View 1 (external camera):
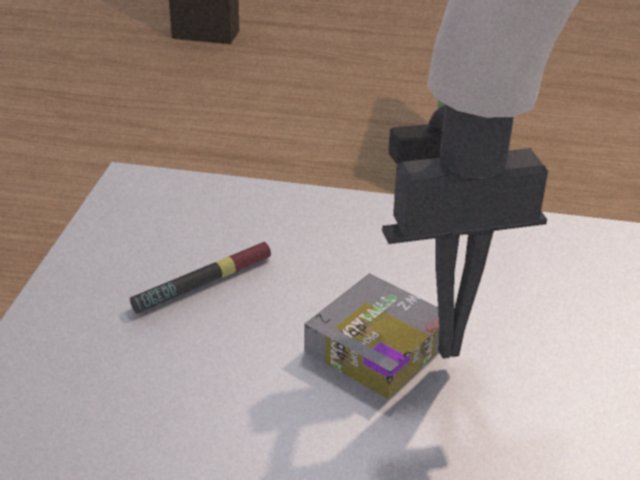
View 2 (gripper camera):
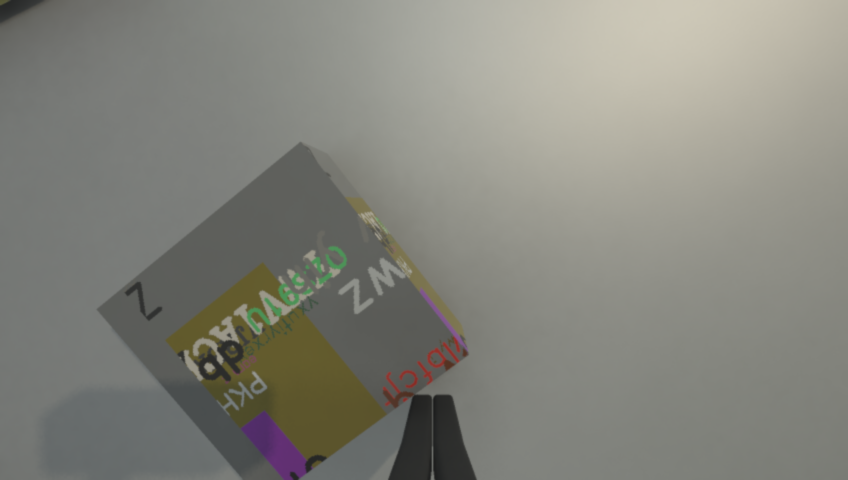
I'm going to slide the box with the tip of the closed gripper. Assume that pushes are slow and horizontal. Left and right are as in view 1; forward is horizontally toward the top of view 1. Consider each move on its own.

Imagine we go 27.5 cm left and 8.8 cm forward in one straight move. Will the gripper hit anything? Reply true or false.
true

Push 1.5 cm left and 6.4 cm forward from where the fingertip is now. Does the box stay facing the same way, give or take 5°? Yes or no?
No

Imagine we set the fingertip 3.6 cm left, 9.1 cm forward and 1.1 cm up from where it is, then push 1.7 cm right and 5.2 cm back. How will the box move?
It slides, and turns clockwise by about 20° (seen from above).

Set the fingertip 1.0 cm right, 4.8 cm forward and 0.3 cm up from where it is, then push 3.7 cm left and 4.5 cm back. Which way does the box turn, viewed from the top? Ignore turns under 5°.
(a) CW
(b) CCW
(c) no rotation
a

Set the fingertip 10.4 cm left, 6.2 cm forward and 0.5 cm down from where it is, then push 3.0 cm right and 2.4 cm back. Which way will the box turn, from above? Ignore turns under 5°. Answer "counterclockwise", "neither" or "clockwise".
neither

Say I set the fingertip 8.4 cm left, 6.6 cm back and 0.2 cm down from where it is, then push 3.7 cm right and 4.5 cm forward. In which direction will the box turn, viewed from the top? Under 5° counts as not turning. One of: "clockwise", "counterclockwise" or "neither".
counterclockwise

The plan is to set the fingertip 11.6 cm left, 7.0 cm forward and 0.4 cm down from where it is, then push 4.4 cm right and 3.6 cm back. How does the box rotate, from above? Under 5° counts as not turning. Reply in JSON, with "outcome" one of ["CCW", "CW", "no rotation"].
{"outcome": "no rotation"}

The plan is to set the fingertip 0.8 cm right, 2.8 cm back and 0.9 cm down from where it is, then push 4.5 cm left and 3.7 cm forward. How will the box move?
It slides along with almost no turn.

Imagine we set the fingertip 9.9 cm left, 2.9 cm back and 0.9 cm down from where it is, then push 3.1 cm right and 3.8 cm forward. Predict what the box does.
It slides along with almost no turn.

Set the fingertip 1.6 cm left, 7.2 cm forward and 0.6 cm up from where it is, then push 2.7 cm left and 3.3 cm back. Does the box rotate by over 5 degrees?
No.

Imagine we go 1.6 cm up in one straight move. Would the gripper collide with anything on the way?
No.

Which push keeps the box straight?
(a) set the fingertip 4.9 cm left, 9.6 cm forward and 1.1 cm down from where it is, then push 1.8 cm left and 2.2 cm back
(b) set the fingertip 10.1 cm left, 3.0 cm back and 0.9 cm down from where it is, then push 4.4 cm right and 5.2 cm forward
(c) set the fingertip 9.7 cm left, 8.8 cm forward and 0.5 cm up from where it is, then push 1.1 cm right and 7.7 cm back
(b)

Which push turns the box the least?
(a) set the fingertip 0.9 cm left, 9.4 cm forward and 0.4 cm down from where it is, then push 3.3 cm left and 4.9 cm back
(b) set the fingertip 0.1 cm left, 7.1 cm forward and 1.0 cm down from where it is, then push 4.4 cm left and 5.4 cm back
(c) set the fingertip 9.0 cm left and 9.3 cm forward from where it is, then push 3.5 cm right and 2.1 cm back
(a)

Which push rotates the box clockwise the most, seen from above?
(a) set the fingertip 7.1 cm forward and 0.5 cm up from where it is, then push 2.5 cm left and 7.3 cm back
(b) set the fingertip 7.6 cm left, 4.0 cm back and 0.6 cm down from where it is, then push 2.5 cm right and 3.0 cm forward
(a)
